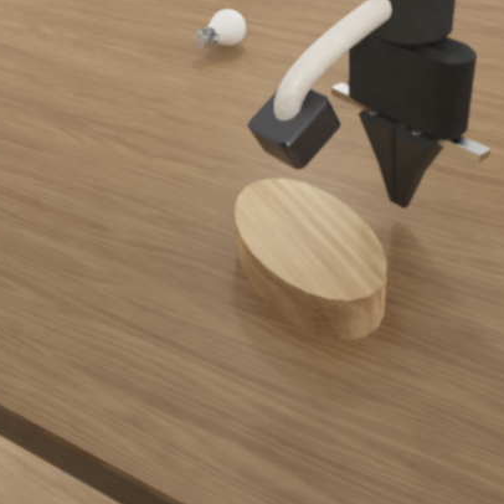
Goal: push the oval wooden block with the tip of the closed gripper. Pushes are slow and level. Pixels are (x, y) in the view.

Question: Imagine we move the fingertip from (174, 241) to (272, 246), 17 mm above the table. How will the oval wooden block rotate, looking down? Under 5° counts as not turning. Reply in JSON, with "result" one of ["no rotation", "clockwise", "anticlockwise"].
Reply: {"result": "no rotation"}
